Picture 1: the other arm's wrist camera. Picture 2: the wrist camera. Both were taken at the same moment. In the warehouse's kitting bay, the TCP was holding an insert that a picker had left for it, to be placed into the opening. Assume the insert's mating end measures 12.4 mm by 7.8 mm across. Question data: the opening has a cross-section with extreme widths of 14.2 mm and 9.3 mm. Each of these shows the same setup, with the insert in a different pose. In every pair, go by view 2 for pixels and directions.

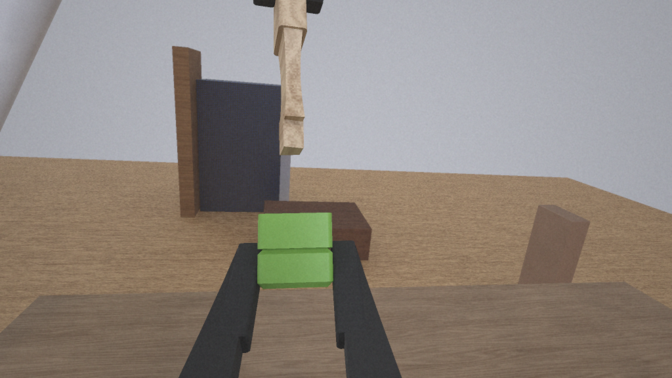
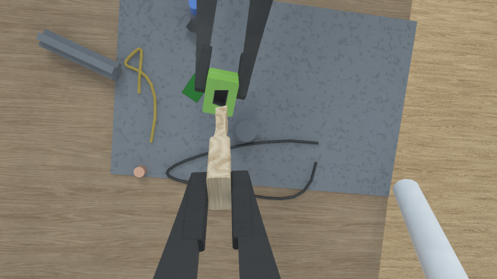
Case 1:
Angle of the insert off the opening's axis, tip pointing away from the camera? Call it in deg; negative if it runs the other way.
0
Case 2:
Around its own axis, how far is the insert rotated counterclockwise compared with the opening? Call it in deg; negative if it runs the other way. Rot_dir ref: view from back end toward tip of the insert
+12
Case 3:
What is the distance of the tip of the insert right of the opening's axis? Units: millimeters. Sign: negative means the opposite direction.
+2.0
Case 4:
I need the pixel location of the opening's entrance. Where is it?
[220, 98]
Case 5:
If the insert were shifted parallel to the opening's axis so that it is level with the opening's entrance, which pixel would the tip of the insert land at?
[222, 97]
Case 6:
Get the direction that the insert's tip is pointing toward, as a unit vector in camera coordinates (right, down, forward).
[-0.07, -0.57, 0.82]
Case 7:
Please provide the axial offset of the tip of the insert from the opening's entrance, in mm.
25.3 mm

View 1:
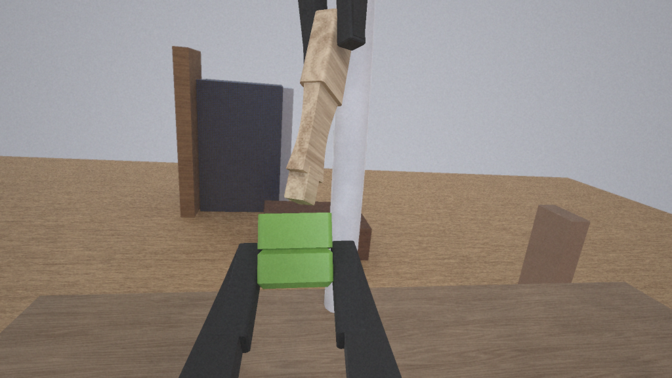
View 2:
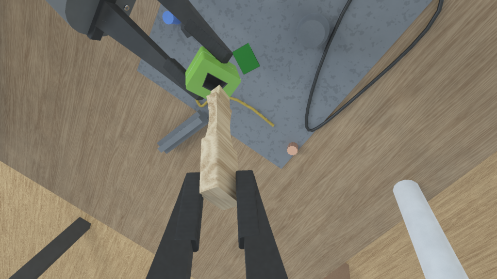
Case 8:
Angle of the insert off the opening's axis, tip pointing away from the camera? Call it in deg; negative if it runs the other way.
-9
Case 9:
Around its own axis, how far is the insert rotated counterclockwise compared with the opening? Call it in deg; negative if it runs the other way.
-25
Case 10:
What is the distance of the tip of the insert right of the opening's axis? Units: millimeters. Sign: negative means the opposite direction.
+2.5
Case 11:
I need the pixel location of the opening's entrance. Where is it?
[213, 84]
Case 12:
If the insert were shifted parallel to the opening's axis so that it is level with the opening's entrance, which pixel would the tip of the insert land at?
[218, 88]
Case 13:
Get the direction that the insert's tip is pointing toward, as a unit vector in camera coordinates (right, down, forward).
[-0.08, -0.75, 0.65]
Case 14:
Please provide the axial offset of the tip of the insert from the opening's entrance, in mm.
6.6 mm

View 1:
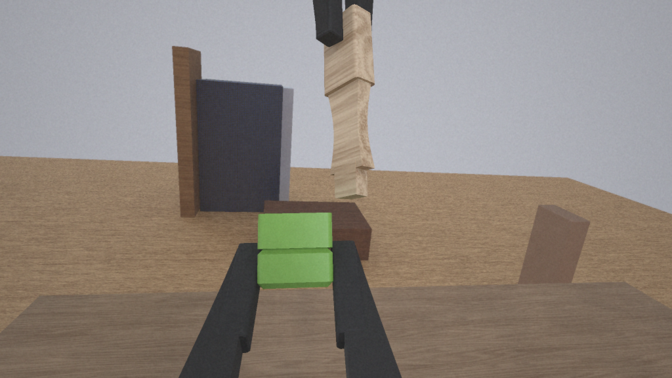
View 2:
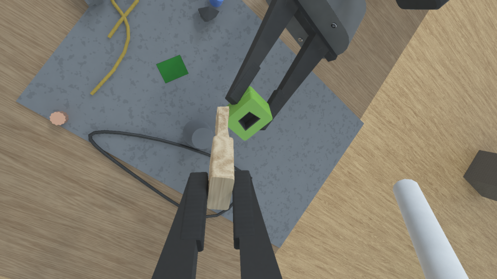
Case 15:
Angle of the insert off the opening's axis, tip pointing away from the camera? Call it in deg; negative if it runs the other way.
0
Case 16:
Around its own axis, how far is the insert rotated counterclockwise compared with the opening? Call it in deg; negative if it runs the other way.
+37
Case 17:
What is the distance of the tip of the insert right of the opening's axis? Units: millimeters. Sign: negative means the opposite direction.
-18.6
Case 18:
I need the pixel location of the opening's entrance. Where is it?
[248, 120]
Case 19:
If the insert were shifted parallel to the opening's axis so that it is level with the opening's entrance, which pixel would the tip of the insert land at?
[222, 107]
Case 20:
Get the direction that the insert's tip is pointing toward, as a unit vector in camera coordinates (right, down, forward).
[-0.07, -0.57, 0.82]
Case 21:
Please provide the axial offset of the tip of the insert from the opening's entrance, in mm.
8.4 mm

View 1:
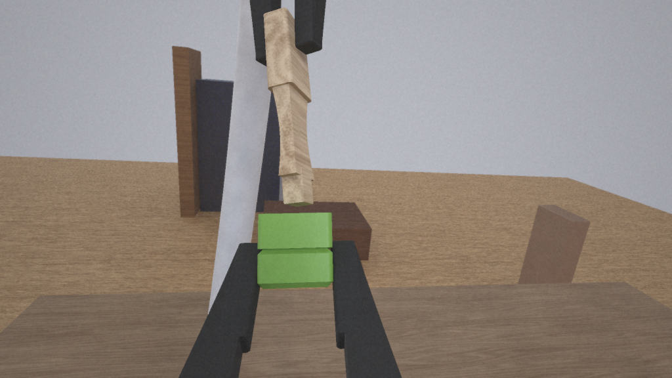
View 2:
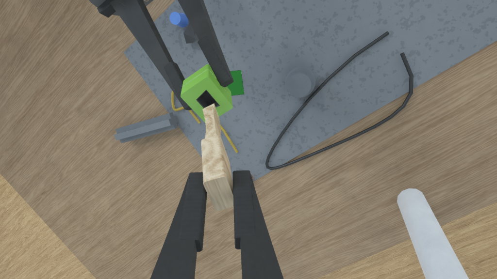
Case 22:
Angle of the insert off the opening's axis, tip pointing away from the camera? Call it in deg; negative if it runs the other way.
+3
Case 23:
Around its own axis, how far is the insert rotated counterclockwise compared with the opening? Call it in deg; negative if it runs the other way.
-21
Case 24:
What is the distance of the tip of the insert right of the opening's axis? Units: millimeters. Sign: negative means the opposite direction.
+2.8
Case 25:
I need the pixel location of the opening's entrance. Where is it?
[207, 101]
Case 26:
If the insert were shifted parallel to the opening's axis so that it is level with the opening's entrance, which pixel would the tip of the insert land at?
[211, 107]
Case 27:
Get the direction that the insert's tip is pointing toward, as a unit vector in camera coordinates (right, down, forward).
[-0.17, -0.57, 0.80]
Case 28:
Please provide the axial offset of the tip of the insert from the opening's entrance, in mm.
5.9 mm

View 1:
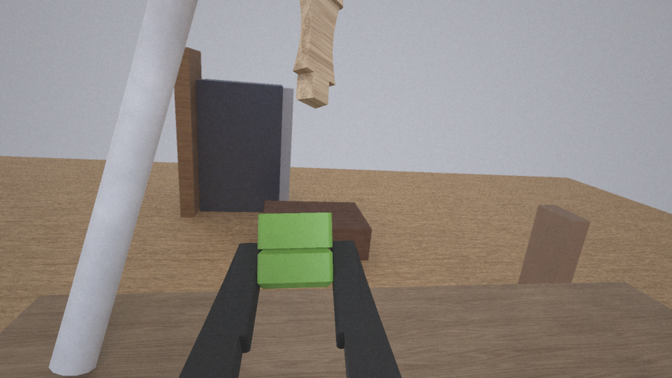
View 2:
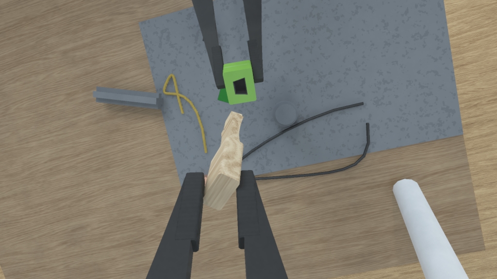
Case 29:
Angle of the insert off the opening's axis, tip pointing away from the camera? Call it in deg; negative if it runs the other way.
+3
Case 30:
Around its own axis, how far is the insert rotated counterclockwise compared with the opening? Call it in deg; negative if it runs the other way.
-38
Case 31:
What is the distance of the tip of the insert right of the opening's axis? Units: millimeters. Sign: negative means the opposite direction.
-6.1
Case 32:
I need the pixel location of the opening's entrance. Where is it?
[240, 87]
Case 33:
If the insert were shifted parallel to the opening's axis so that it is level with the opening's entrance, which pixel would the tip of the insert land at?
[233, 91]
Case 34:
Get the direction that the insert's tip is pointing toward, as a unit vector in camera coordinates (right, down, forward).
[0.03, -0.51, 0.86]
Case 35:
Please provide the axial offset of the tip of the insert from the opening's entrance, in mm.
46.8 mm

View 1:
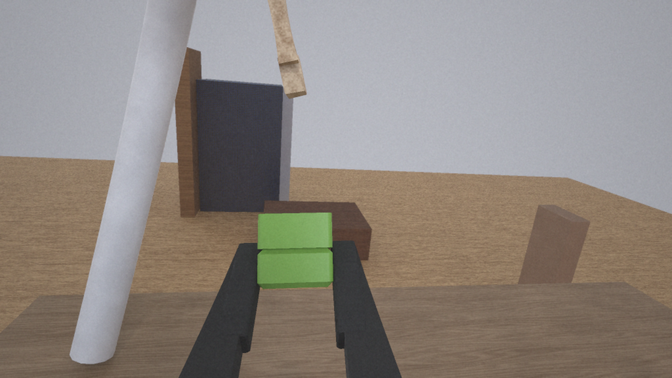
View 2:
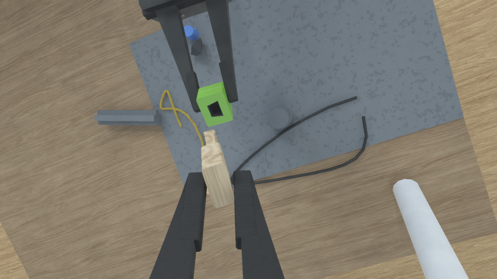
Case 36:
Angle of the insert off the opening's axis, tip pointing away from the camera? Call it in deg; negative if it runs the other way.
+19
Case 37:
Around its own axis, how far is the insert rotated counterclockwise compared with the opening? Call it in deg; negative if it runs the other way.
-4
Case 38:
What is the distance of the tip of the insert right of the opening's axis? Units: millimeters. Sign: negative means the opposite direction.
-0.8
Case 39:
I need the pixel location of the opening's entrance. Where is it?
[215, 110]
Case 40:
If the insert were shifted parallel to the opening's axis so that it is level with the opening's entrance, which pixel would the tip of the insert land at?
[214, 108]
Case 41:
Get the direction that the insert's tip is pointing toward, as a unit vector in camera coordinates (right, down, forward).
[-0.18, -0.28, 0.94]
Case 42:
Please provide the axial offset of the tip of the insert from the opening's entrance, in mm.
48.0 mm
